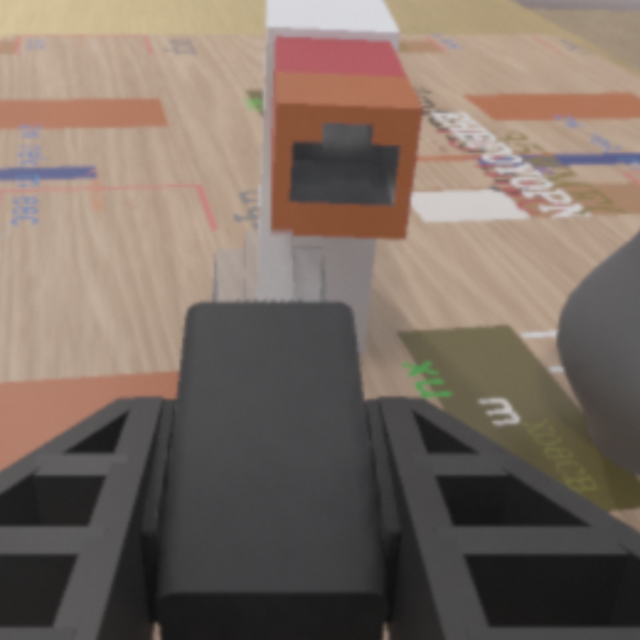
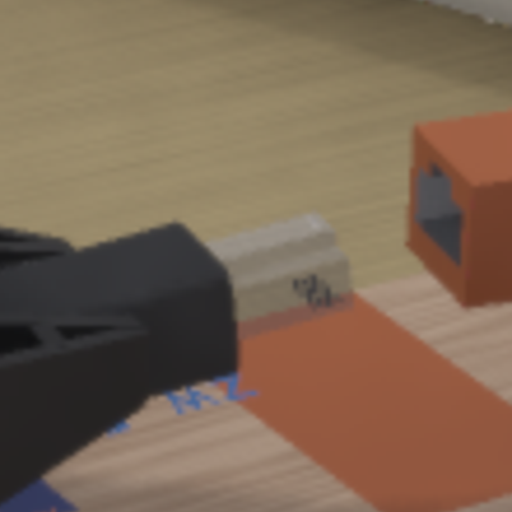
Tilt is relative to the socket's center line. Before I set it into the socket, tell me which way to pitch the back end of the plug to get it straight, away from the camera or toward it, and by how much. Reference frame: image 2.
Toward the camera by 3°
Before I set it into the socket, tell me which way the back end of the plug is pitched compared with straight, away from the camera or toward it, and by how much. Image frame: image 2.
Away from the camera by 3°
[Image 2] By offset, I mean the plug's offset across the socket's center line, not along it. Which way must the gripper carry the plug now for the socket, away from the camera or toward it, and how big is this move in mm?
Toward the camera, 11.3 mm.
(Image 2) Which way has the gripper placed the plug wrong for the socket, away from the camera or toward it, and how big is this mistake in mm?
Away from the camera, 11.3 mm.
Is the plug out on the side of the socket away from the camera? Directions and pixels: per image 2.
Yes
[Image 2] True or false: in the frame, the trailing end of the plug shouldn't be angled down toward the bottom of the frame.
True
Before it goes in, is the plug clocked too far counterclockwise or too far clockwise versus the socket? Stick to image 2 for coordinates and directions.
counterclockwise
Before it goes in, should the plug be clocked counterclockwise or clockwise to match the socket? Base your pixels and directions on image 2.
clockwise
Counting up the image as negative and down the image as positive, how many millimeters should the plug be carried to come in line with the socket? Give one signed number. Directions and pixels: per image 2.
-3.2 mm
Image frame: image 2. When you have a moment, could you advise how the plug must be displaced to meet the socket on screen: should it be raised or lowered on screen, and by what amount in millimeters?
Raised, 3.2 mm
